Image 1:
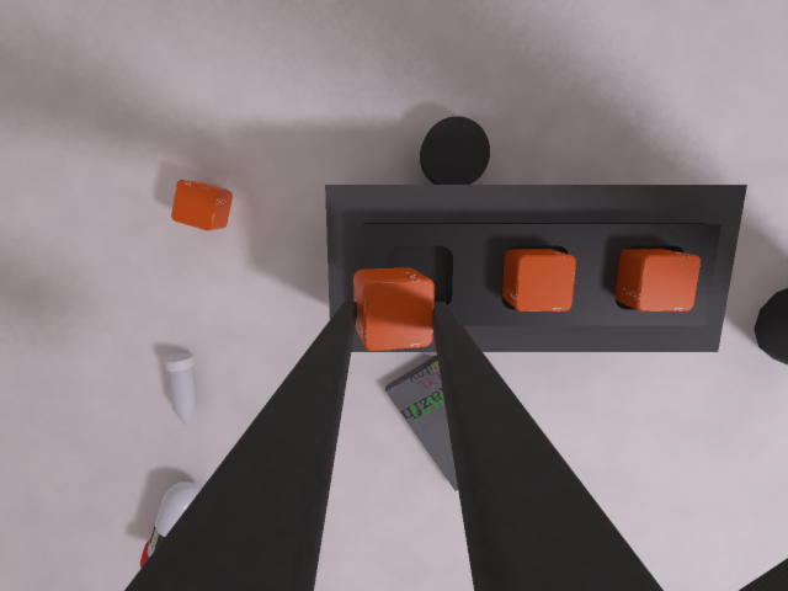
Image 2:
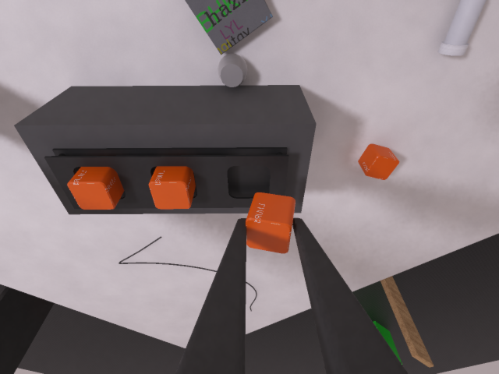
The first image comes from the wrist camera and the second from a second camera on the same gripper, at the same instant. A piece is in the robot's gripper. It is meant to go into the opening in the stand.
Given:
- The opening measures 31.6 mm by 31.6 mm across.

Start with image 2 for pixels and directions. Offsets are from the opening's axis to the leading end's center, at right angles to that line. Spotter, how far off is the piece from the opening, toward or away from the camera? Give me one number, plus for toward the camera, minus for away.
+2.2 mm

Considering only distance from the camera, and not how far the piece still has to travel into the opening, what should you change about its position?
Move it farther from the camera

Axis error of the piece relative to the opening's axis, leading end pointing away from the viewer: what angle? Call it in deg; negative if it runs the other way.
2

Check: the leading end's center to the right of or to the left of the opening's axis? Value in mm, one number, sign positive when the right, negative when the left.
16.6

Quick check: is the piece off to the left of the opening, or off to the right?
It's off to the right.

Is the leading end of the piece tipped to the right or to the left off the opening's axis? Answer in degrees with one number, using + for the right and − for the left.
13

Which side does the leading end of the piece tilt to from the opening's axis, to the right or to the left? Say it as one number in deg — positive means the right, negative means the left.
13
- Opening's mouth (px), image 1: (420, 278)
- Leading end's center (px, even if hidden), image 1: (385, 299)
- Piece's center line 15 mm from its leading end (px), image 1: (393, 308)
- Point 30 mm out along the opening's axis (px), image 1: (424, 290)
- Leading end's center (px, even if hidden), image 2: (274, 208)
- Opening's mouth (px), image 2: (248, 182)
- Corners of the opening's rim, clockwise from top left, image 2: (226, 165), (270, 165), (268, 198), (228, 198)
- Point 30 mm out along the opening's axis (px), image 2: (248, 211)
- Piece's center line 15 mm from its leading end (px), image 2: (270, 225)
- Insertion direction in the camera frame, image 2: [0.00, -0.64, 0.77]
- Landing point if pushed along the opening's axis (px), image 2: (270, 179)
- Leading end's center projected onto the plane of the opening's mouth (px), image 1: (386, 284)

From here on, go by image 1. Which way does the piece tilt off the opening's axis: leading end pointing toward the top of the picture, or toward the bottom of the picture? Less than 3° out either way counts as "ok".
ok
